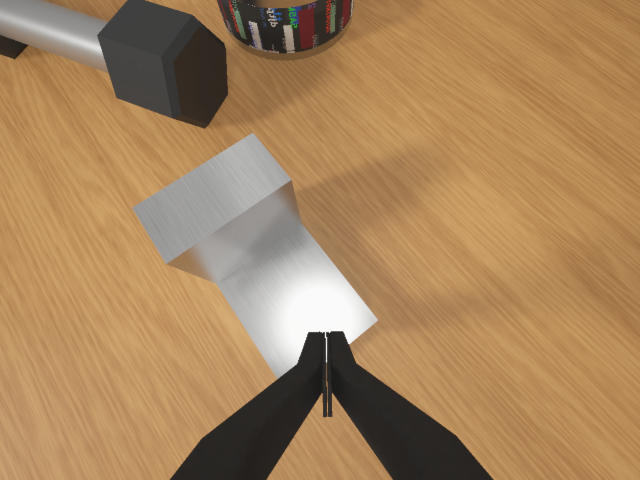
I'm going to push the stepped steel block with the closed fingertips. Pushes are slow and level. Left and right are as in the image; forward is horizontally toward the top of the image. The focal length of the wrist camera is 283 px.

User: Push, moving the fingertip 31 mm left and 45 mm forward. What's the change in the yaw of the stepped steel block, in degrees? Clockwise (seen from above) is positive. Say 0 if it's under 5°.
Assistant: 0
